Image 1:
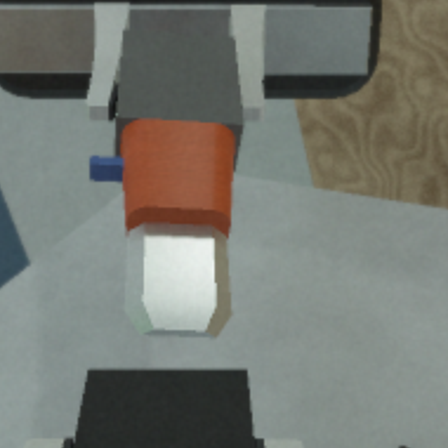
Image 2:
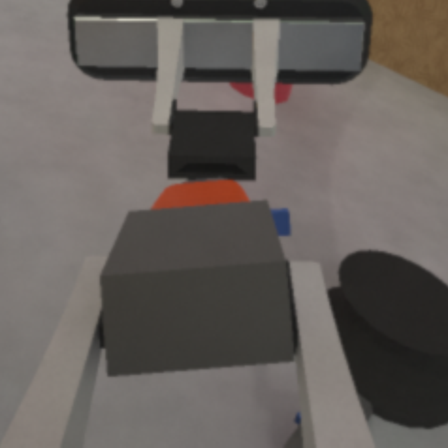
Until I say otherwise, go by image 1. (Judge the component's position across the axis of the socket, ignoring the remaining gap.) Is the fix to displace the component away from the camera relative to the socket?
Yes

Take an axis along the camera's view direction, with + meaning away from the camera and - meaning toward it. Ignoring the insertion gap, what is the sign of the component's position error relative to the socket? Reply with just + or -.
-

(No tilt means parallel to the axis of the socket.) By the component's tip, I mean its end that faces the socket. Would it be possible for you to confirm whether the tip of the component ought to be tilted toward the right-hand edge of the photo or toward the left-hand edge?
It ought to be tilted toward the left-hand edge.

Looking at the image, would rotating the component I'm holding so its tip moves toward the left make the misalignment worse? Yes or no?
No

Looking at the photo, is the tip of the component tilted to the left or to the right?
To the right.

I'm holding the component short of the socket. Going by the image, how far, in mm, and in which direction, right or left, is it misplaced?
2 mm, right

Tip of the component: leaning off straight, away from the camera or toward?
Away

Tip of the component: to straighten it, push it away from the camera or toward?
Toward
